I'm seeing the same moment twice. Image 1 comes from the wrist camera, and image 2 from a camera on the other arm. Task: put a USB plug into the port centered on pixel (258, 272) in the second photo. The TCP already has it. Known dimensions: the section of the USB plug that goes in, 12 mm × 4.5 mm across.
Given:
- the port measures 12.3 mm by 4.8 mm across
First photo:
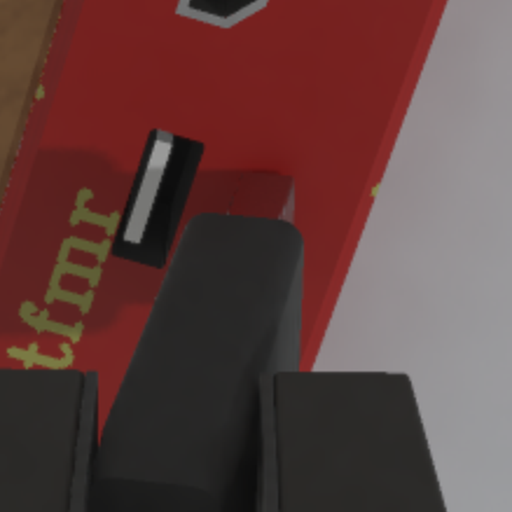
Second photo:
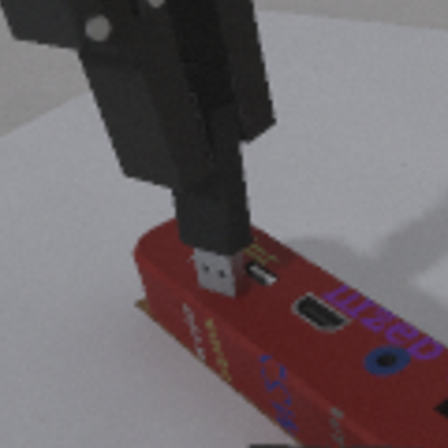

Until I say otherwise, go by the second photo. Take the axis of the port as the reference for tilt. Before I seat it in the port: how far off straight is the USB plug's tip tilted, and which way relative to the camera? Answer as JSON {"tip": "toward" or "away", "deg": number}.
{"tip": "toward", "deg": 6}
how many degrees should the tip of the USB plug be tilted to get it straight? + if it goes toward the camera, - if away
-6°
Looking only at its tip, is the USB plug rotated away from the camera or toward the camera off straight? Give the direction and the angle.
Toward the camera, 6°
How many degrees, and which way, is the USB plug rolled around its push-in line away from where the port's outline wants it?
16° counterclockwise.
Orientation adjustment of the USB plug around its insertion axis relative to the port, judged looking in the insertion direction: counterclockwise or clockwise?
clockwise
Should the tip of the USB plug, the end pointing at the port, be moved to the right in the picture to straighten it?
Yes
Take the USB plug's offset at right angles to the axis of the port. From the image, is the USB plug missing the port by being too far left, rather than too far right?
Yes
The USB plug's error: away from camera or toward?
Toward the camera.
